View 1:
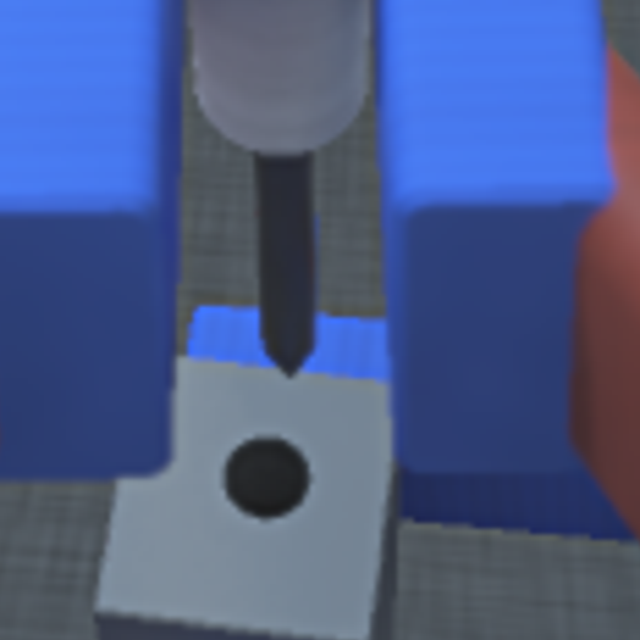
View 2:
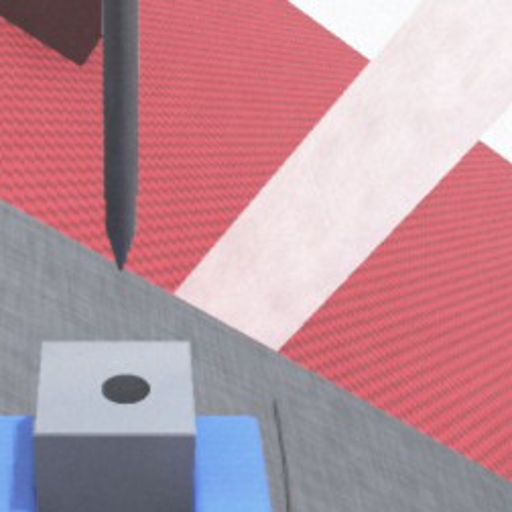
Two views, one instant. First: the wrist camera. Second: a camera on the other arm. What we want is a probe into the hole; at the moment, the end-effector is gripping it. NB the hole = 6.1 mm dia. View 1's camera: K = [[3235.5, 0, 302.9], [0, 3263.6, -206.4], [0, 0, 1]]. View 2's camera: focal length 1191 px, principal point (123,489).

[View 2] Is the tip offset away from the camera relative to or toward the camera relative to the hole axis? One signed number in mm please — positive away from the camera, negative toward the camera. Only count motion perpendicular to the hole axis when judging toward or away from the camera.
-2
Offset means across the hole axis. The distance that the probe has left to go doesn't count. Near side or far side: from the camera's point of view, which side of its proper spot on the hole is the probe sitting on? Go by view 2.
Near side
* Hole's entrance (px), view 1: (266,477)
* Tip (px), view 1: (290,375)
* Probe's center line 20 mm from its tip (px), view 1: (285,231)
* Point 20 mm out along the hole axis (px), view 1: (261,351)
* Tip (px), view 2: (121,269)
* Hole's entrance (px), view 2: (125,389)
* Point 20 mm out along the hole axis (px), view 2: (125,245)
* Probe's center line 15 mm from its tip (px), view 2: (120,143)
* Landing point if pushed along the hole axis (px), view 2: (121,398)
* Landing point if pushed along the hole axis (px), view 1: (293,488)
